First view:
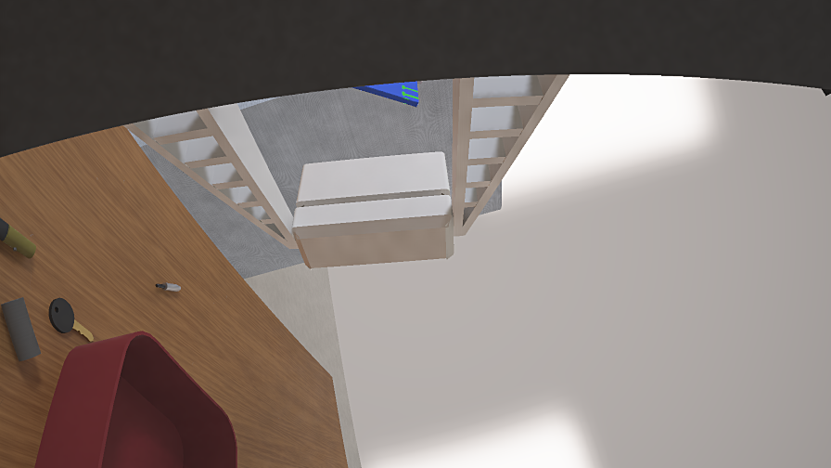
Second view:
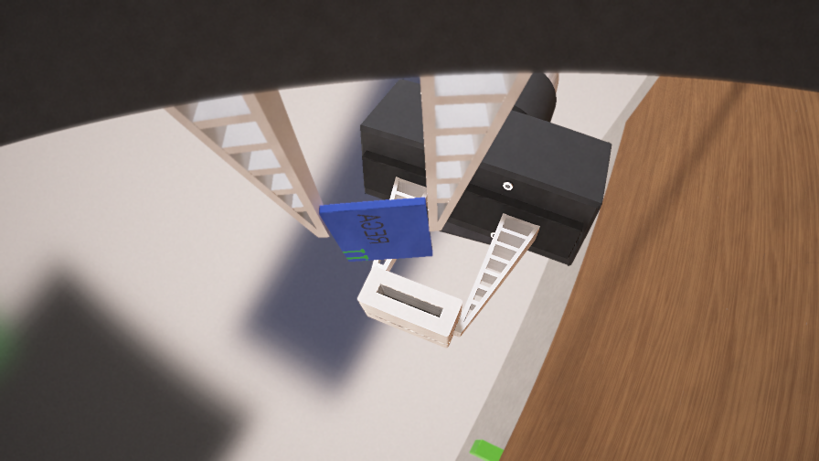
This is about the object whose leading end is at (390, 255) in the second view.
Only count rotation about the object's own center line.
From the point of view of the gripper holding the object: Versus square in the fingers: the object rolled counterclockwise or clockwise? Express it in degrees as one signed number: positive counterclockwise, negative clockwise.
0
